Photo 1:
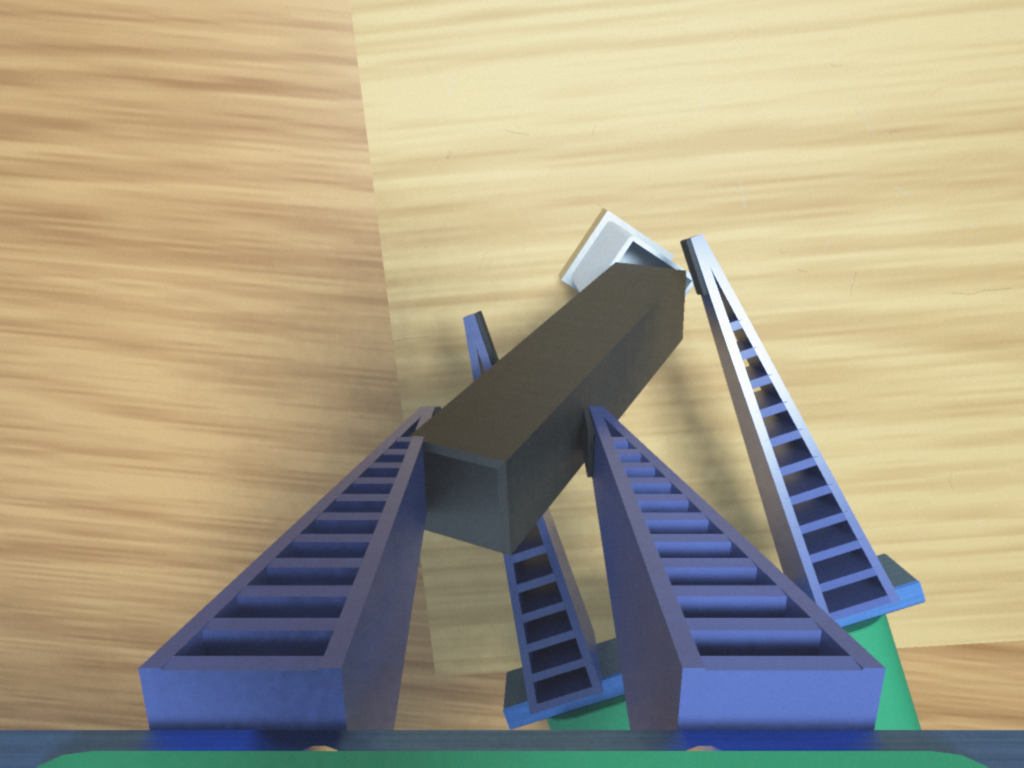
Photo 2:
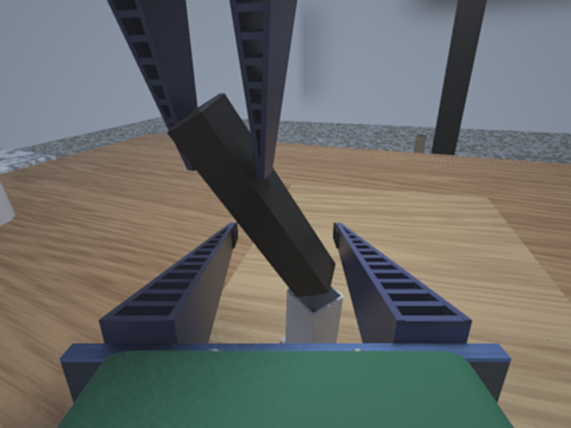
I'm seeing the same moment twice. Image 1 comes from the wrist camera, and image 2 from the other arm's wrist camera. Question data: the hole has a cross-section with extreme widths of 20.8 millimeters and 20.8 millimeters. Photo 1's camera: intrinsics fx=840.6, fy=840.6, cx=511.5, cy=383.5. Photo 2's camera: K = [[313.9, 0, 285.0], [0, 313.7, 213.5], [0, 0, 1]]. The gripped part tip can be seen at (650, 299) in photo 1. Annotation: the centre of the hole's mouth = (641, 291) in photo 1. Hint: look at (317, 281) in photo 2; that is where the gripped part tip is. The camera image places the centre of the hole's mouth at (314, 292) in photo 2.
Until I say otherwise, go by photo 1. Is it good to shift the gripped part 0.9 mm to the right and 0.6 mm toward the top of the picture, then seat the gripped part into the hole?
Not yet. That move goes the wrong way. Swing the gripped part's tail end 30 degrees to the right and 10 degrees toward the top of the picture, pivoting on its tip. Roll it 33 degrees clockwise, as seen from its tail end. Move the gripped part 0.9 mm to the left and 0.6 mm toward the top of the picture. Then guide it straight in.
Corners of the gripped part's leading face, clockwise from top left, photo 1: (620, 264), (683, 272), (680, 333), (619, 324)
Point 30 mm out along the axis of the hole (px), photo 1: (663, 313)
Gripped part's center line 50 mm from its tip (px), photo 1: (577, 374)
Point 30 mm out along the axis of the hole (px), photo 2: (318, 249)
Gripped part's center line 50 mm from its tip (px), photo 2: (267, 212)
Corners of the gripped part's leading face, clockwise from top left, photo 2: (307, 271), (334, 267), (328, 293), (299, 296)
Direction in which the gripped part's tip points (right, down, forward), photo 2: [0.51, 0.74, 0.43]
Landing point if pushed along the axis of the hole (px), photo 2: (316, 293)
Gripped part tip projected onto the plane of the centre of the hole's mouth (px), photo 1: (644, 293)
